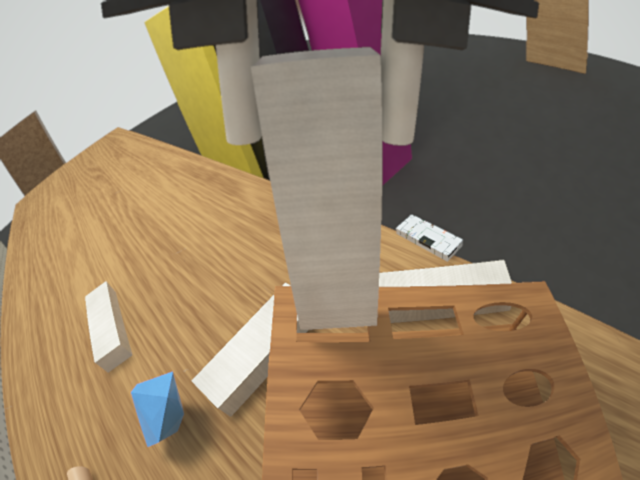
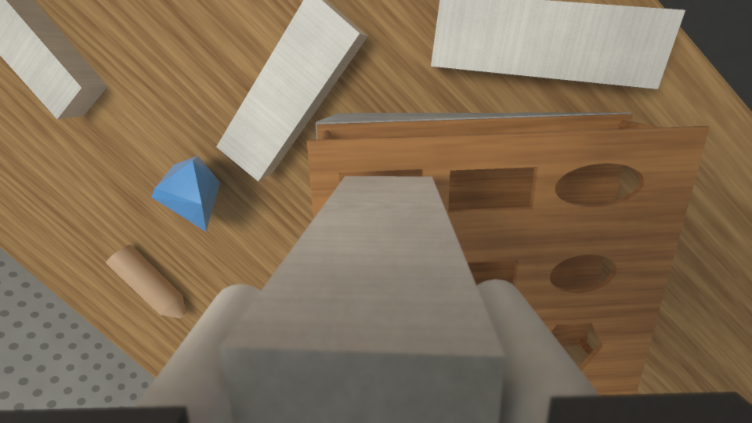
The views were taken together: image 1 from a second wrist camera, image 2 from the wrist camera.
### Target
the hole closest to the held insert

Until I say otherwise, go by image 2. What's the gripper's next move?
Tilt the held insert's rear end 6 deg right and 6 deg away from the camera, pivoting on its tip. Shift the held insert 2 mm left. Then push it straight in.

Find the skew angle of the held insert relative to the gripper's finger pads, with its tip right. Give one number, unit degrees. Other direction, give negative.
5

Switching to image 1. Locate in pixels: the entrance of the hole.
(332, 323)

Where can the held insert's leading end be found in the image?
(337, 310)

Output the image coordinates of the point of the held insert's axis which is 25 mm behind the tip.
(335, 275)

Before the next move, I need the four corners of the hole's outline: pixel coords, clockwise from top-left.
(297, 306), (365, 306), (370, 341), (296, 342)

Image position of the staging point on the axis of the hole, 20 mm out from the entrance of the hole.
(335, 301)

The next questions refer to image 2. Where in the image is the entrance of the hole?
(381, 194)

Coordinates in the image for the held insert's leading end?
(388, 201)

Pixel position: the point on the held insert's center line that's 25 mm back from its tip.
(386, 218)

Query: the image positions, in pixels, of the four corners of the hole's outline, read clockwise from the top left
(339, 172), (423, 169), (422, 216), (342, 219)

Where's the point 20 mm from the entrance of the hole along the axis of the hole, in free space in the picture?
(385, 209)

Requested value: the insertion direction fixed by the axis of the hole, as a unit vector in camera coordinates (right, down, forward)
[-0.06, -0.35, 0.94]

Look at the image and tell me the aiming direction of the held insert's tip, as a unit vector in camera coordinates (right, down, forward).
[0.06, -0.28, 0.96]

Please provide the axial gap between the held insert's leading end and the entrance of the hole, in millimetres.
11

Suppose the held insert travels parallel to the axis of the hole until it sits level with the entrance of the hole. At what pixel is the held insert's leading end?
(385, 193)

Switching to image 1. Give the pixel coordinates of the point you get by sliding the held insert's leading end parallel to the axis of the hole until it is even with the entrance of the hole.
(336, 322)

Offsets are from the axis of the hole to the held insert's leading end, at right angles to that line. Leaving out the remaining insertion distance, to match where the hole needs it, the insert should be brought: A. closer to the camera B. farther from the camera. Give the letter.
A

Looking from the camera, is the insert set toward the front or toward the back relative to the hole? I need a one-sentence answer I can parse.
It is set toward the back.
